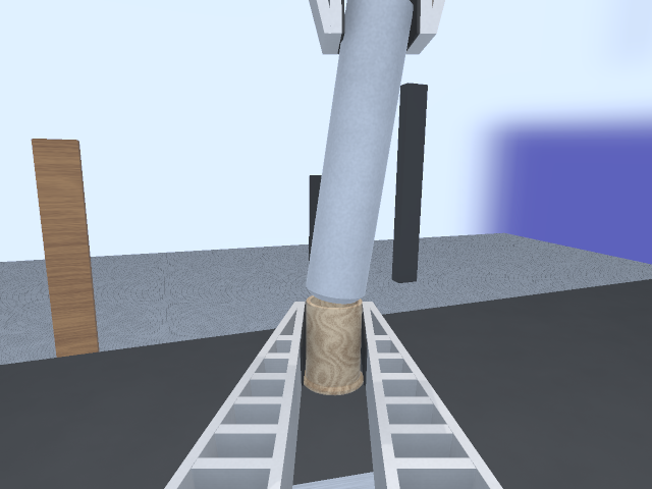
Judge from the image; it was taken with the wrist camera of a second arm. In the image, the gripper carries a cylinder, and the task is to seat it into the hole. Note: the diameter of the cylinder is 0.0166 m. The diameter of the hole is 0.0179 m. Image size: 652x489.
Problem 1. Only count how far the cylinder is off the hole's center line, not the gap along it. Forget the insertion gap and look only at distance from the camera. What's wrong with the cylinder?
Too close to the camera.

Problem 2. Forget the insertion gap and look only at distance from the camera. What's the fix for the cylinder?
Move it away from the camera.

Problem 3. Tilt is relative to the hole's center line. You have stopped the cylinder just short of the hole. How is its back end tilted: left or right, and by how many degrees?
Right, 7°

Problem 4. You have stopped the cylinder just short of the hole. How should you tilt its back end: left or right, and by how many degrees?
Left, 7°
